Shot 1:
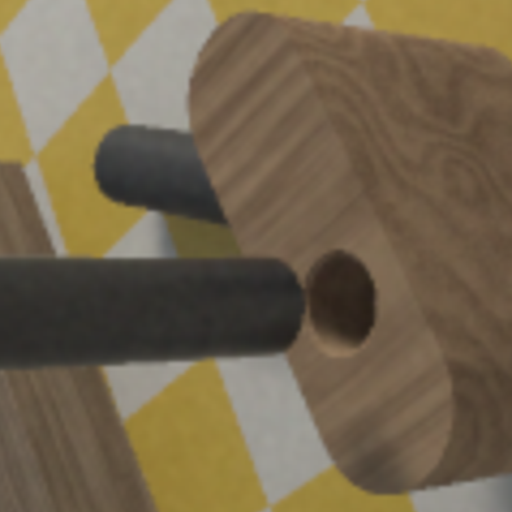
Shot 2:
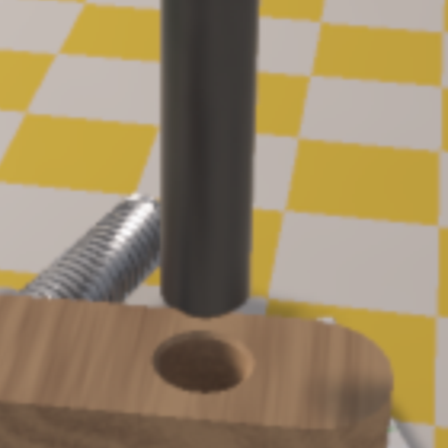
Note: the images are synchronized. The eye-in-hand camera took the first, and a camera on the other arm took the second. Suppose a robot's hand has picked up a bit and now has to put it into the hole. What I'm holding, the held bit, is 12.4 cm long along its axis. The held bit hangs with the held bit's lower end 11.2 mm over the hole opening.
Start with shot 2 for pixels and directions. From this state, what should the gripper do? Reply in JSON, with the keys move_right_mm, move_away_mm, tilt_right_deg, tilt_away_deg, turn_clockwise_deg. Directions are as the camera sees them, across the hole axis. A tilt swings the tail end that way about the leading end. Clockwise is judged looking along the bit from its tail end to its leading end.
{"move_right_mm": 0.0, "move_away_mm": 0.0, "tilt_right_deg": 0, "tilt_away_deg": 1, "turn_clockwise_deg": 0}
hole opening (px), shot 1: [338, 304]
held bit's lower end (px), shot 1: [277, 306]
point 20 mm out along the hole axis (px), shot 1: [227, 307]
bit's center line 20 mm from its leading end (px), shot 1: [156, 310]
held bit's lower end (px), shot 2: [204, 296]
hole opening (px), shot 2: [203, 361]
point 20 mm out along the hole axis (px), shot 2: [206, 244]
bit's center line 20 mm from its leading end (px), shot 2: [207, 176]
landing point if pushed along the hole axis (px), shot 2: [203, 361]
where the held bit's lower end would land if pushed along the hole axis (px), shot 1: [338, 304]
